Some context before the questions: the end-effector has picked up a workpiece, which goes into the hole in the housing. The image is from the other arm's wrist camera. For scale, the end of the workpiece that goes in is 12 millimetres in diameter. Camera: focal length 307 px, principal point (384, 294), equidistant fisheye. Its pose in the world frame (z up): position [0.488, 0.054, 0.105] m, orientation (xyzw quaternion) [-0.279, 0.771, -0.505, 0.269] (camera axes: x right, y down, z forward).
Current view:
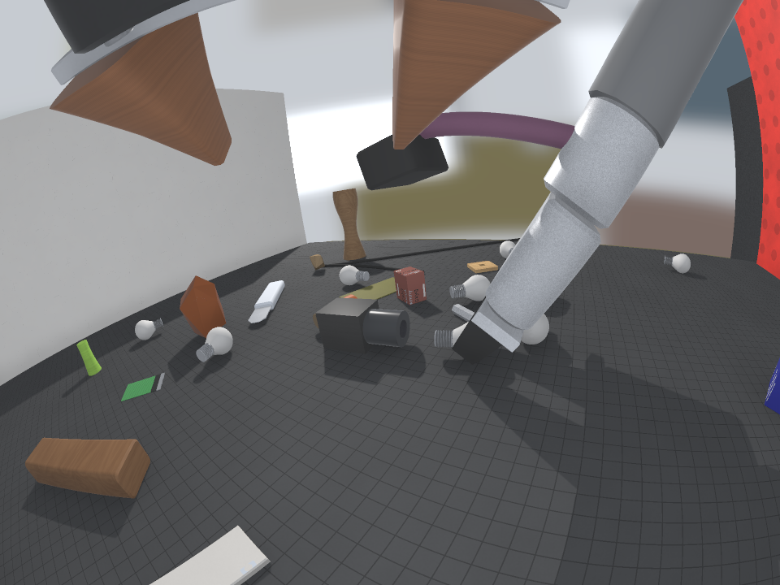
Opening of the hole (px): (403, 328)
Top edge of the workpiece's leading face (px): (435, 329)
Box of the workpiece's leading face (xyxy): [434, 330, 437, 347]
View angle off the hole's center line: 68°
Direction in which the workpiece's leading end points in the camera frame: [-0.94, 0.01, 0.34]
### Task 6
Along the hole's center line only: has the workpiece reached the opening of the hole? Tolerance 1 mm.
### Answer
No
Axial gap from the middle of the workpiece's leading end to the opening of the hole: 25.4 mm
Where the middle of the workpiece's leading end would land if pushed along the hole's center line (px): (400, 335)
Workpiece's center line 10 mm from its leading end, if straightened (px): (450, 339)
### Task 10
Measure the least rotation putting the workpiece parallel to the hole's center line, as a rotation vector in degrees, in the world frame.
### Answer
[0, 0, -7]
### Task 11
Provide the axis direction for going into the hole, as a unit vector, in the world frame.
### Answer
[0.94, 0.35, 0.00]
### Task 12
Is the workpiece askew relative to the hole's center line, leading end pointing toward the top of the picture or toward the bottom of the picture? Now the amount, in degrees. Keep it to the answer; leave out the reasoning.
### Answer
3° down
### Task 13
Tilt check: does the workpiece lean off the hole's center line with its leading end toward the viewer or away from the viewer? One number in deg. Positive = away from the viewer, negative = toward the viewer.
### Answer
-6
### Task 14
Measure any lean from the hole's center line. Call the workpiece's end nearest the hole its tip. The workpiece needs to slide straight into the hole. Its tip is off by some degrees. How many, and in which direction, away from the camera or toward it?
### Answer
6 degrees, toward the camera.
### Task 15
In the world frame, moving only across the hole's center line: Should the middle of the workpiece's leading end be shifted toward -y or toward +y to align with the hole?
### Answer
-y
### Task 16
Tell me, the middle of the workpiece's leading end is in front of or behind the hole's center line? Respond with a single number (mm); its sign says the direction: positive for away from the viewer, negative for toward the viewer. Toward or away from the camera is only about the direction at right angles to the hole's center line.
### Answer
-3.5
